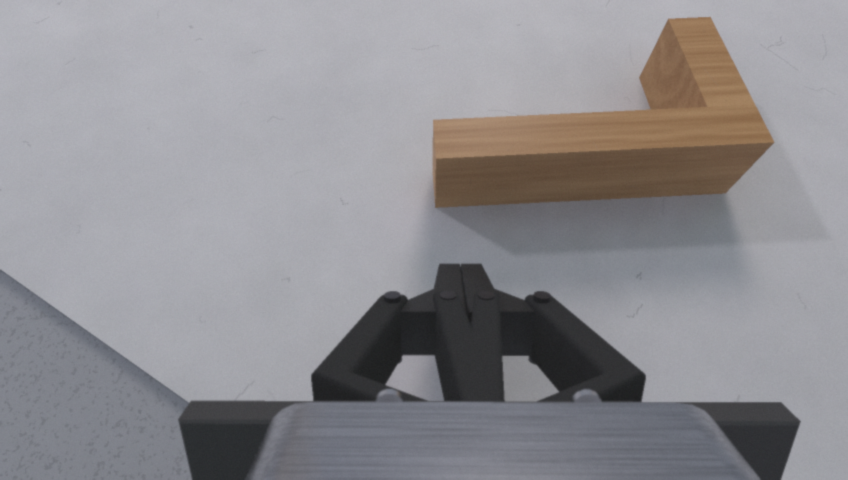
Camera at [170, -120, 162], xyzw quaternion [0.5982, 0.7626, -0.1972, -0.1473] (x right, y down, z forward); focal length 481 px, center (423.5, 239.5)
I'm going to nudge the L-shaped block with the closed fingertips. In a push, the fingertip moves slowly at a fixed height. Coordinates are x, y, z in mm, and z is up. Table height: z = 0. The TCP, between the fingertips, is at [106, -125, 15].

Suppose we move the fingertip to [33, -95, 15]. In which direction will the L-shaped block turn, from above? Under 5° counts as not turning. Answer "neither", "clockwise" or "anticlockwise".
clockwise
